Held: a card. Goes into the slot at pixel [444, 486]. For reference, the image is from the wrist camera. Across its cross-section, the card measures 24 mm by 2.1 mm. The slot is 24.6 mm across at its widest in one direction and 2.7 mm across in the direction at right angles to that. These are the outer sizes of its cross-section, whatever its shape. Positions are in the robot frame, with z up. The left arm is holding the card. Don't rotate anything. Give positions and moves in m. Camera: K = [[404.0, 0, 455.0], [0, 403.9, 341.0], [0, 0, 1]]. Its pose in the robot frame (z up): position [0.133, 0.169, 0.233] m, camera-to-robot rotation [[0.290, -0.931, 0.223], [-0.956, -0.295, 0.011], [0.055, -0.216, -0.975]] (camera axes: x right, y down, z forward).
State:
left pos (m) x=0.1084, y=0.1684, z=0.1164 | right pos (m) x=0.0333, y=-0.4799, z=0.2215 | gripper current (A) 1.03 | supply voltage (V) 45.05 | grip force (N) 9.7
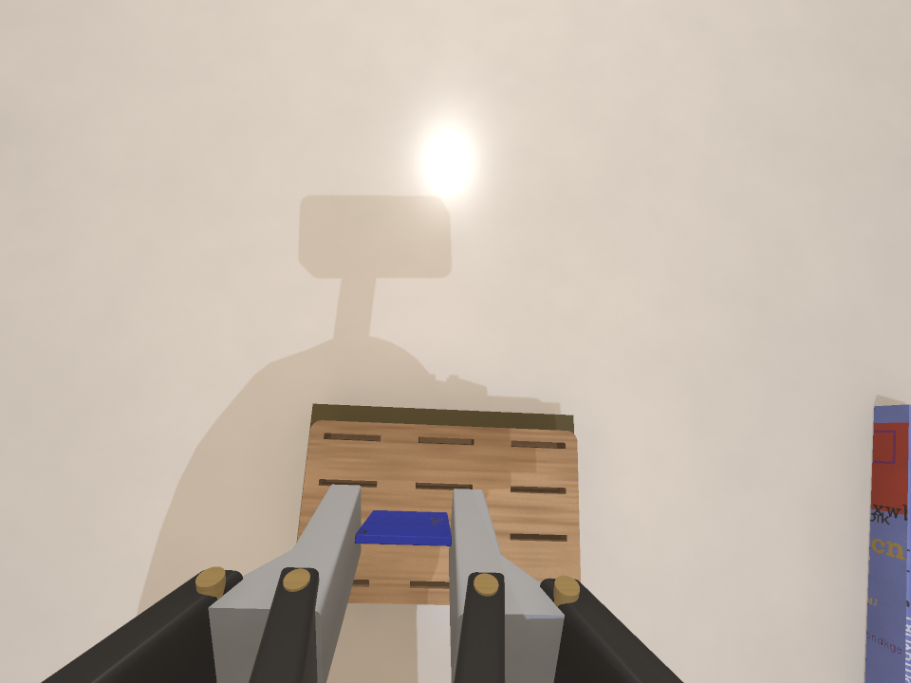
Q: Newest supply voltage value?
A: 45.05 V
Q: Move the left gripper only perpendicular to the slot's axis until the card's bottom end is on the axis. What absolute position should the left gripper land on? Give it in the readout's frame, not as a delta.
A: x=0.1150, y=0.1576, z=0.1164
